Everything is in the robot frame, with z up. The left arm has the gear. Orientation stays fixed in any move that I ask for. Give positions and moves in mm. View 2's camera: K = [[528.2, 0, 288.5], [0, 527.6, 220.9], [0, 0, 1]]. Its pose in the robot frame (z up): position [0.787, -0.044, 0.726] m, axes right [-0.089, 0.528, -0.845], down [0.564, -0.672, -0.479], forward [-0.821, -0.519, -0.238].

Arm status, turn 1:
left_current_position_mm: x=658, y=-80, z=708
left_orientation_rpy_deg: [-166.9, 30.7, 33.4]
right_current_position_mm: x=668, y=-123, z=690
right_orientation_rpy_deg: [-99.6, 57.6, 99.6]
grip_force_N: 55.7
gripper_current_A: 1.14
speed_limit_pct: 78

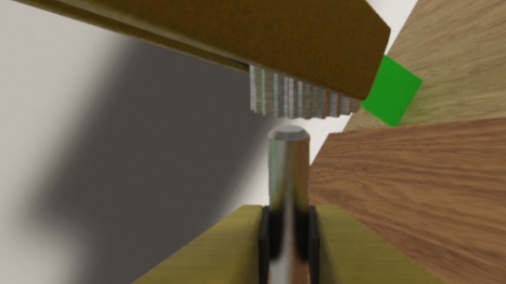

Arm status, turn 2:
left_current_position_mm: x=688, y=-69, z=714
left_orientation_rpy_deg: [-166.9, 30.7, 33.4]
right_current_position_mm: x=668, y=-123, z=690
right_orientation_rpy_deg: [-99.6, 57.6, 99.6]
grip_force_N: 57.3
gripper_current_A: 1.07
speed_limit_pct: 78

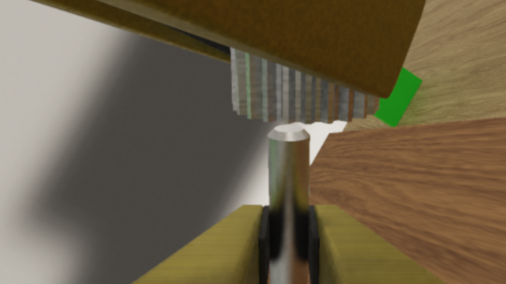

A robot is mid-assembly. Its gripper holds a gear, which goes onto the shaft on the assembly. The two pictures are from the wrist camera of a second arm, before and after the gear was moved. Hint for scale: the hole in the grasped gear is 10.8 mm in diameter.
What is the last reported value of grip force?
57.3 N
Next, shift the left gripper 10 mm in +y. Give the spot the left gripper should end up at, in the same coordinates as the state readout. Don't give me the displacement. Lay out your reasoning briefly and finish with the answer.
Now at x=688, y=-69, z=714
Move by x=0, y=10, z=0
x: 688 + 0 = 688
y: -69 + 10 = -59
z: 714 + 0 = 714
Answer: x=688, y=-59, z=714
